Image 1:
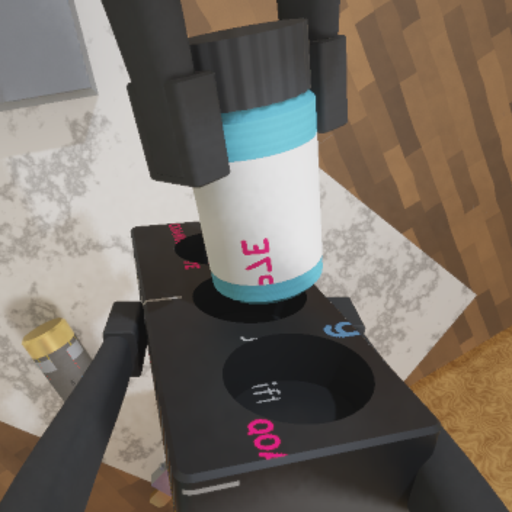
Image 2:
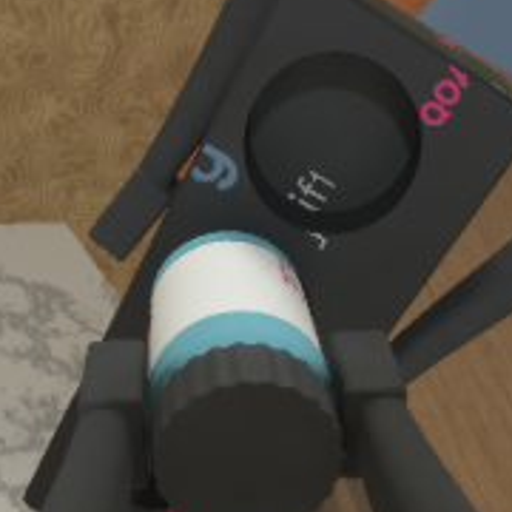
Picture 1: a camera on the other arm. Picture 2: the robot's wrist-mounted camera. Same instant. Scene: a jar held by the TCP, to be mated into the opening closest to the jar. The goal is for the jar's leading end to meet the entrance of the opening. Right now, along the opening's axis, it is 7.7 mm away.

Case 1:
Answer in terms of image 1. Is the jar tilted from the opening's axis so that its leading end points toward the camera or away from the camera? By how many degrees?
Away, 5.3°

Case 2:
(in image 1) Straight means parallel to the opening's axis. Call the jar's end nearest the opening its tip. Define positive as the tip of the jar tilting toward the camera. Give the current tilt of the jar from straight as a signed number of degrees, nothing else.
-5.3

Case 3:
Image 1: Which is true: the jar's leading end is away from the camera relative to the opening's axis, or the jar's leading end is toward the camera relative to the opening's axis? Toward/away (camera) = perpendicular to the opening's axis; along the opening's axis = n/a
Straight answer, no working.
Toward

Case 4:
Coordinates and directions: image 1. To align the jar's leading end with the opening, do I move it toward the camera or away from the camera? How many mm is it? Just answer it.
Away, 4.5 mm

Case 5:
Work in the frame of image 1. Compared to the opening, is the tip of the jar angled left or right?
Right.

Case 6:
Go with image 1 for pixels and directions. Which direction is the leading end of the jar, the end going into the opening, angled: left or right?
right
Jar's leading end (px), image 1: [267, 277]
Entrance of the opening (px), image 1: [249, 294]
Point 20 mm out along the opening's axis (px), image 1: [250, 230]
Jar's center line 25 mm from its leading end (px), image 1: [256, 191]
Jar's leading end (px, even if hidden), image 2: [226, 300]
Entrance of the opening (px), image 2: [232, 316]
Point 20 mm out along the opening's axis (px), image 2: [222, 356]
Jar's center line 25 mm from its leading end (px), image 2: [234, 358]
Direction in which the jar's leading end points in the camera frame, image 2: [-0.09, -0.57, 0.82]
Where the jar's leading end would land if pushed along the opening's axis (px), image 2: [230, 286]
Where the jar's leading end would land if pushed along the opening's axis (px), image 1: [267, 301]

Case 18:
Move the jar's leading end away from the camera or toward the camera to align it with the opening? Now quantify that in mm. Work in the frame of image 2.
Away, 6.6 mm
